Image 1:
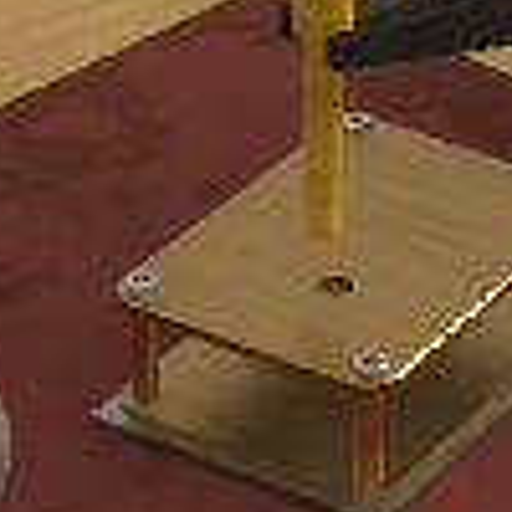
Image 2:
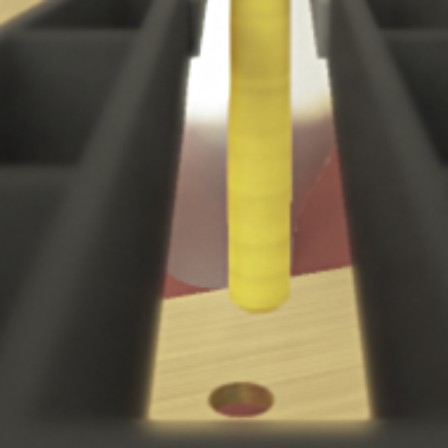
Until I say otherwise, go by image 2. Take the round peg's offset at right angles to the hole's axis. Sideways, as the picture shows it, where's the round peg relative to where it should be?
Too far right
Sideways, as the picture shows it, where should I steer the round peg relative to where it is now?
Further left
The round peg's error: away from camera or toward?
Away from the camera.
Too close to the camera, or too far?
Too far.
